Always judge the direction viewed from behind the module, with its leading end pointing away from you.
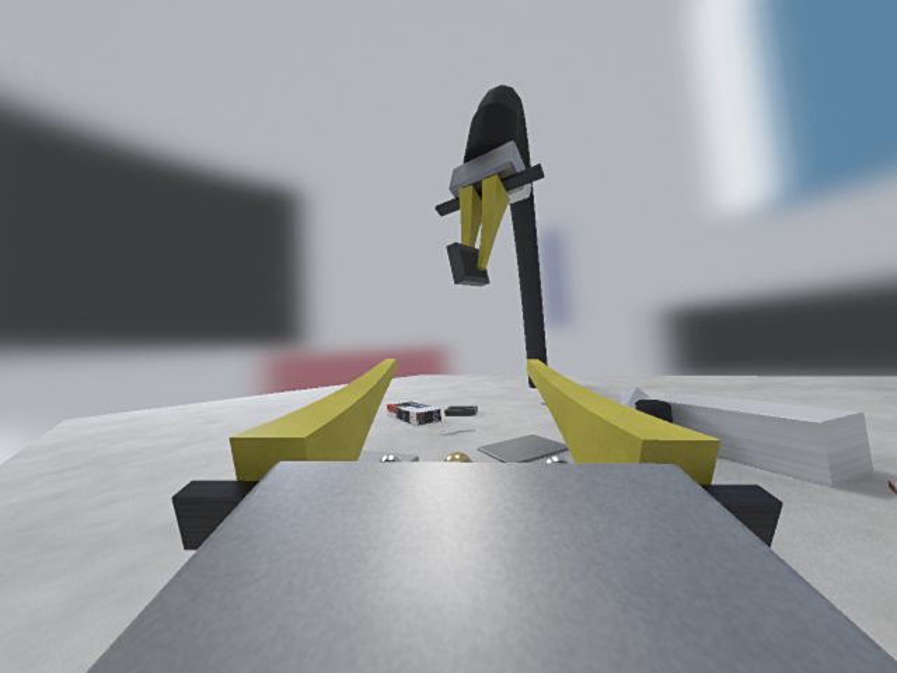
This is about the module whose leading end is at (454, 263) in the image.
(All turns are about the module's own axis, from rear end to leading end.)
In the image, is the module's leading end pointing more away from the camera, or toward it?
Toward
